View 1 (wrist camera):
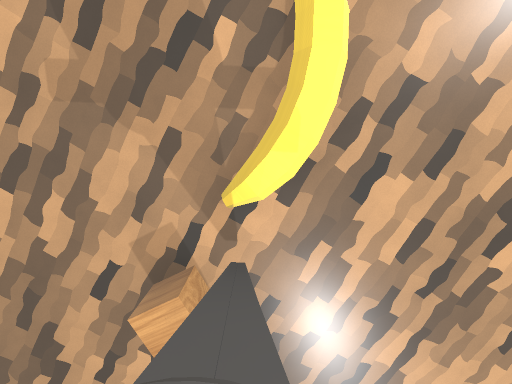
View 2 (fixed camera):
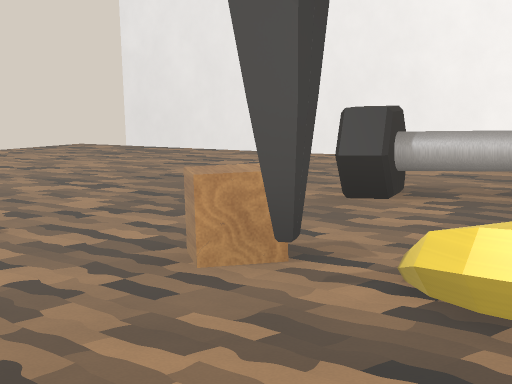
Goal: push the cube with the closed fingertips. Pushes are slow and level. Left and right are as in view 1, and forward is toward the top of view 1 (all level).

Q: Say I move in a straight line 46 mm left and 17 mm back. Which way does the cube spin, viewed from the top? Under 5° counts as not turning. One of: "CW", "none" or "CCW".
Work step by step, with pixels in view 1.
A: The push goes from (238, 265) to (171, 288).
In view 1, it goes mostly left.
The center of mass is at (178, 310).
The push's line passes above the center of mass.
Pushing left, above the center of mass, turns it counterclockwise.
Answer: CCW
